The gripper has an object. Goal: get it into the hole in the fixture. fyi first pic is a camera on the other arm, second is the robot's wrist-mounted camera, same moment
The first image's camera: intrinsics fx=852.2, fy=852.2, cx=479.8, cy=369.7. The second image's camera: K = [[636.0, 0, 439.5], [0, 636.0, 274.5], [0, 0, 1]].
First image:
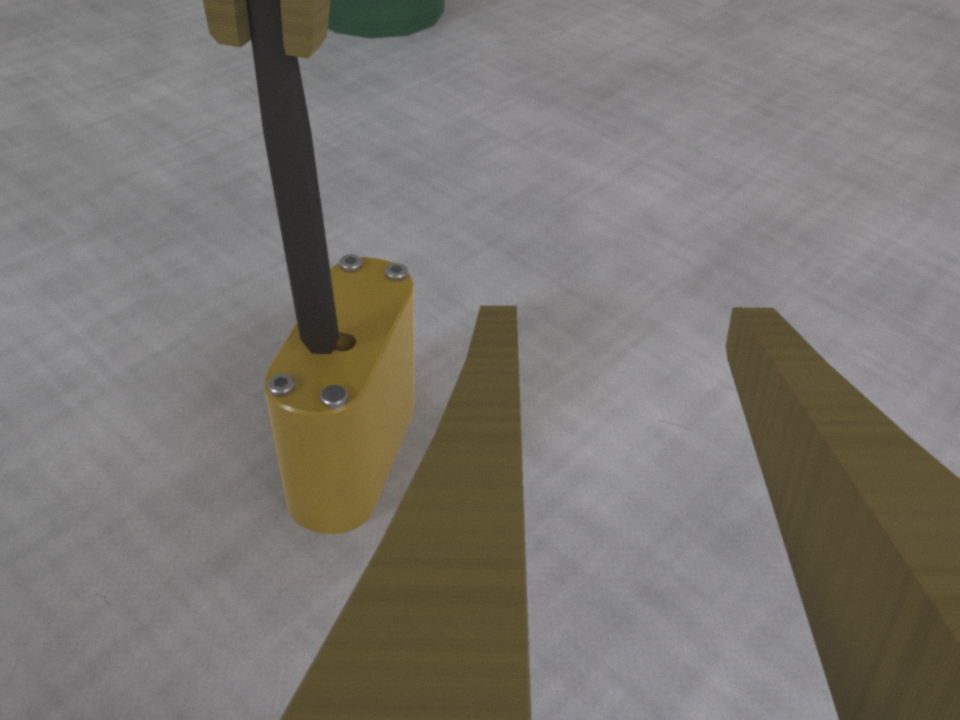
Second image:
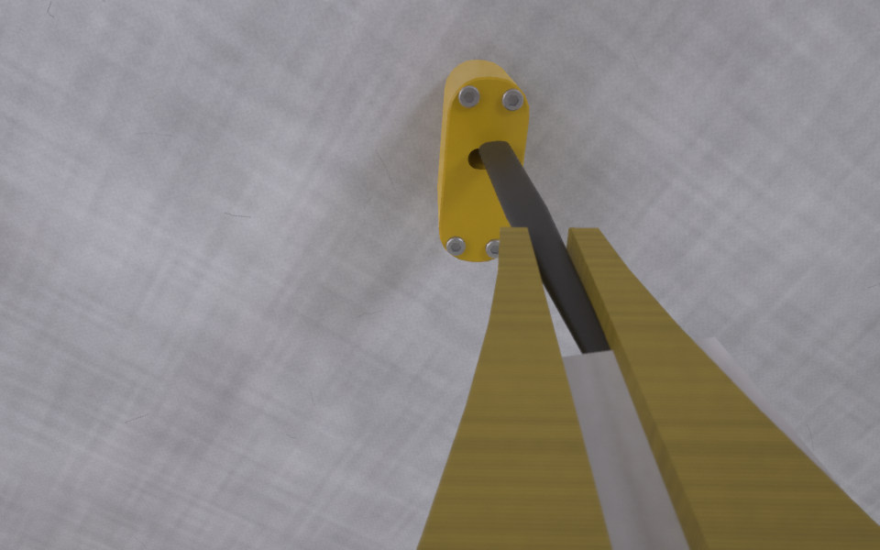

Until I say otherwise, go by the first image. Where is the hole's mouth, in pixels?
(332, 340)

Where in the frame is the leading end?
(321, 350)

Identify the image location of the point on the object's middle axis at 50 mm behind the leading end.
(290, 150)

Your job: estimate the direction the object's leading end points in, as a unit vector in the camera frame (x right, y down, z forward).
[-0.01, 0.73, 0.68]

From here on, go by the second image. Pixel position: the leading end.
(492, 145)

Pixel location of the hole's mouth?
(487, 159)

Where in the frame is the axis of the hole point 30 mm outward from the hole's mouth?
(497, 189)

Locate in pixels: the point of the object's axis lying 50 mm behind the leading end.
(523, 206)

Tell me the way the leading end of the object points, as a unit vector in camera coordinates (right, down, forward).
[-0.06, -0.44, 0.89]

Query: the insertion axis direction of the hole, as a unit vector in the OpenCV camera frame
[-0.01, -0.41, 0.91]

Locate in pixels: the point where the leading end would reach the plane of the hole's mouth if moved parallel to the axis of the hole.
(492, 145)

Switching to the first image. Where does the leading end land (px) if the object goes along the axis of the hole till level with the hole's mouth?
(321, 351)

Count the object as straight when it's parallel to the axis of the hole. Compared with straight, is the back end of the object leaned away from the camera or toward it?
Away from the camera

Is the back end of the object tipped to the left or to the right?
left

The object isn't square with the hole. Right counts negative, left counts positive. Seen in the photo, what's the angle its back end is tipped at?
1.7°

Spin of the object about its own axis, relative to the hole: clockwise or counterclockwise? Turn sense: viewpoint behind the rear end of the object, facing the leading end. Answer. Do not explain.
Counterclockwise

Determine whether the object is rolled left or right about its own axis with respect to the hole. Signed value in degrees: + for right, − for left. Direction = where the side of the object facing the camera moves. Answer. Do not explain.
10.9

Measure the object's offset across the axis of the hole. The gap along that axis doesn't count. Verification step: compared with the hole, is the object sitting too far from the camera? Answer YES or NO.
NO

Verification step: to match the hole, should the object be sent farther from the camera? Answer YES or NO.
YES

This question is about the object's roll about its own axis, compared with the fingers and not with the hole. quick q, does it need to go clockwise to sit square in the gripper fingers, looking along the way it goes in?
yes

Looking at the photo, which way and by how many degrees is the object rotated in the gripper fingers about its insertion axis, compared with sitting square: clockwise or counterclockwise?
counterclockwise, 6.5°

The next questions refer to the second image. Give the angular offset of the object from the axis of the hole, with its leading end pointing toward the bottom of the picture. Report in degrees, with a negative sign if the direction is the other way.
-2.1

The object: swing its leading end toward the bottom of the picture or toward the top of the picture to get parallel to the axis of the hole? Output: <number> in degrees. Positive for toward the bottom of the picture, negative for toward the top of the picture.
2.1

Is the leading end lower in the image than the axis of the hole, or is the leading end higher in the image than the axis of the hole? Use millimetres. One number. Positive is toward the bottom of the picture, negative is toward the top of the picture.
-4.2

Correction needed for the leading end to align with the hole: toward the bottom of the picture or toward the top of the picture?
Down
